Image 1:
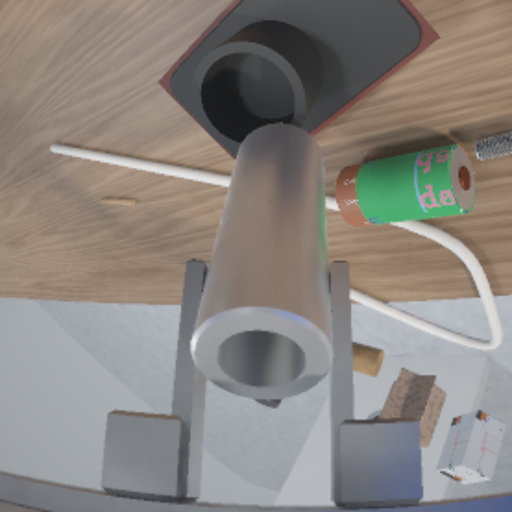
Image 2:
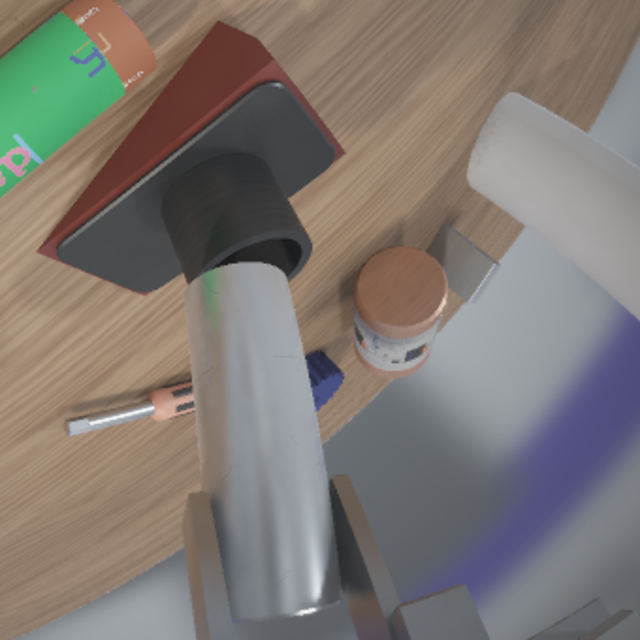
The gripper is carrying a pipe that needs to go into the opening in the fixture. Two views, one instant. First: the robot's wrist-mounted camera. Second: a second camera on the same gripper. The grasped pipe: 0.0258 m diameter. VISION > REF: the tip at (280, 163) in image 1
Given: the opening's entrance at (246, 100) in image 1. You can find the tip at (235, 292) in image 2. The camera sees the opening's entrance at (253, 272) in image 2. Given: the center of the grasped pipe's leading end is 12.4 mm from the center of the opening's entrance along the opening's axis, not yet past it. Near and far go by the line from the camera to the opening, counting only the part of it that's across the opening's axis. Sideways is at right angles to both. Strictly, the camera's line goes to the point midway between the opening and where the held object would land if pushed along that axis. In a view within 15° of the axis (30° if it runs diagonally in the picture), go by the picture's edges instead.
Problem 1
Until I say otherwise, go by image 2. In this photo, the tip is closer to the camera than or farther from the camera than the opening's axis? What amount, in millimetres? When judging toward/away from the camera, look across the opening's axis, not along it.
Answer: 19 mm closer

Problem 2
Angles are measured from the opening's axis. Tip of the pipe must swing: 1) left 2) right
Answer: 1

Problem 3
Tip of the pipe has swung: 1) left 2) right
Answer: 2

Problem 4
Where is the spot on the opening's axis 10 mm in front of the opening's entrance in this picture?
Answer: (266, 301)

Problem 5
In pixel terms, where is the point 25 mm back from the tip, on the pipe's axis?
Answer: (251, 387)

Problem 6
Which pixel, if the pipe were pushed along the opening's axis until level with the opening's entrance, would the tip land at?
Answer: (218, 252)

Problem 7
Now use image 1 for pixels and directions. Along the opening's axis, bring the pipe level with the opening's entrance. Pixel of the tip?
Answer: (290, 144)

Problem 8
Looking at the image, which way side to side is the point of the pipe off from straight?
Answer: Left

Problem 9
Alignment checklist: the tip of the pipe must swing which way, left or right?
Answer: right
